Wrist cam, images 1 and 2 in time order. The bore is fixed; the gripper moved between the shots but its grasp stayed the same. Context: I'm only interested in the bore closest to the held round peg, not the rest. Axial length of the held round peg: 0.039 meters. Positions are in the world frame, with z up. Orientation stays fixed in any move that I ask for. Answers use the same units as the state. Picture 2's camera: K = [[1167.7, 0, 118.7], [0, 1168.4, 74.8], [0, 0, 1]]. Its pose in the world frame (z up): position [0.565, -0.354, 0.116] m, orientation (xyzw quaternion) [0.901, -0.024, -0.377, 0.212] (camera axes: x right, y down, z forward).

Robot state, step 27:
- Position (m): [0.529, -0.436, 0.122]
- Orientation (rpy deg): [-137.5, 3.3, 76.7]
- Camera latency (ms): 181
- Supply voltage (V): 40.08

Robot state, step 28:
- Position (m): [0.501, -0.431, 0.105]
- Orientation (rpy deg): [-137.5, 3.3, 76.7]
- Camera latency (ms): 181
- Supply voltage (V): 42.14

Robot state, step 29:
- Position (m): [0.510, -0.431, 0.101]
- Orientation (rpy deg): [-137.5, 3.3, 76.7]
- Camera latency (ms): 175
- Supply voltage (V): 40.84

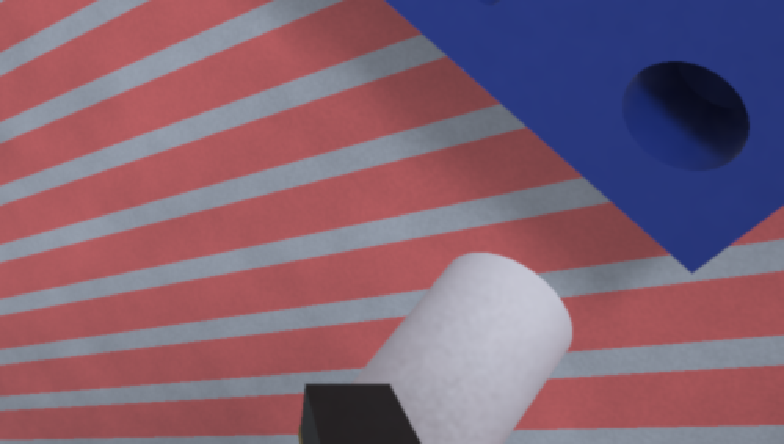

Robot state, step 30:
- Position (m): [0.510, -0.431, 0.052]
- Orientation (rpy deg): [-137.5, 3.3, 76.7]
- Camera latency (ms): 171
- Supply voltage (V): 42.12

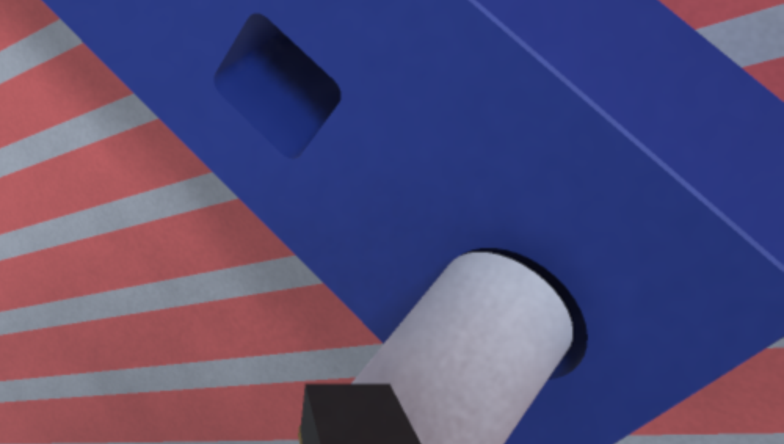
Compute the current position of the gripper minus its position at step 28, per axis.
[0.009, 0.000, -0.053]
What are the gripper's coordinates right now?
[0.510, -0.431, 0.052]
